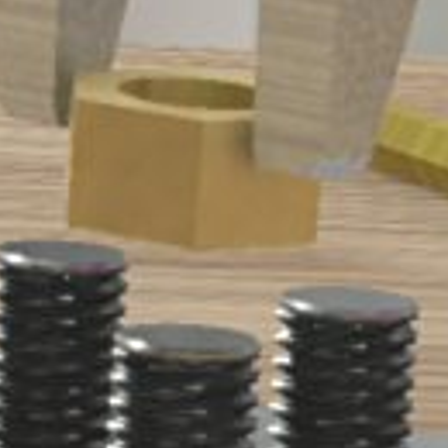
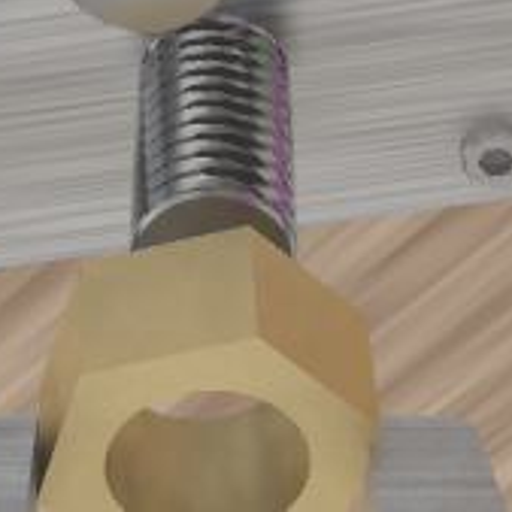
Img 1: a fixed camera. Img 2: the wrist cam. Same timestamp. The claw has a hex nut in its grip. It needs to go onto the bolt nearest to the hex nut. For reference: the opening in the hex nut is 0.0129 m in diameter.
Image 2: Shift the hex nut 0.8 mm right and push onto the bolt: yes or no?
No. Swing the hex nut's back end 3° left, pivoting on its leading end. Then make that move, and guide it straight on.
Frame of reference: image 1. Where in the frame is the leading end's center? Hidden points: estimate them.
[188, 222]
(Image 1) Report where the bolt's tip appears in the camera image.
[188, 336]
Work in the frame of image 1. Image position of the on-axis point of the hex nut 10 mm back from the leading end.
[198, 95]
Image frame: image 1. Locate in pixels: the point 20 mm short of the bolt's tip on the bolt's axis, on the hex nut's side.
[203, 81]
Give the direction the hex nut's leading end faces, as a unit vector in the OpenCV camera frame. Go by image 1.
[-0.08, 0.99, 0.14]
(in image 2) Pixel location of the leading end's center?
[201, 348]
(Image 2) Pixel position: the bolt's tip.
[213, 258]
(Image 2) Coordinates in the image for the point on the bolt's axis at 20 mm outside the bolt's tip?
[212, 476]
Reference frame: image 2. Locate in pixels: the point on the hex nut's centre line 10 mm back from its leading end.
[207, 463]
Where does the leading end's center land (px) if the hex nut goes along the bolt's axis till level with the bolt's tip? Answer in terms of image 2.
[202, 257]
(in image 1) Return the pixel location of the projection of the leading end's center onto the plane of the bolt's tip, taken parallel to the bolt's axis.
[181, 334]
